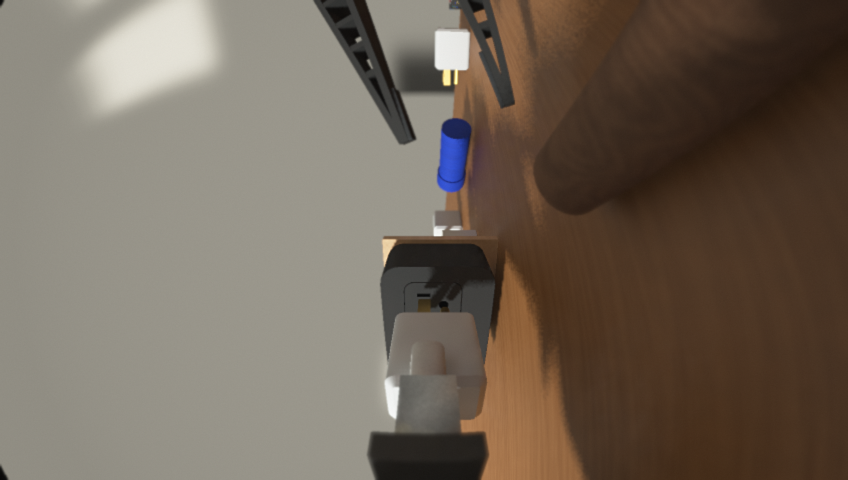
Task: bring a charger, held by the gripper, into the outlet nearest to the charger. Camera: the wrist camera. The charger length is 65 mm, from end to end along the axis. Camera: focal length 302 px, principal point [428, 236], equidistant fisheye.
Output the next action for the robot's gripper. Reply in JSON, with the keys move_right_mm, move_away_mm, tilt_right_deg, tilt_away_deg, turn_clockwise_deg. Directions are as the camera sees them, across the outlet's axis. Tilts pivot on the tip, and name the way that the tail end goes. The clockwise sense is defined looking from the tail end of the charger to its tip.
{"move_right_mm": -0.4, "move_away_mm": 0.0, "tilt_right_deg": 0, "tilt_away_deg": 0, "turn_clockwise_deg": 0}
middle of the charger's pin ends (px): [433, 309]
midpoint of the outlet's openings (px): [433, 305]
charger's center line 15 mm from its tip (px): [434, 326]
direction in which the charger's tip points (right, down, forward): [0.00, -0.34, 0.94]
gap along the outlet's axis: 4.9 mm
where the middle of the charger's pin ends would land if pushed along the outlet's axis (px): [433, 305]
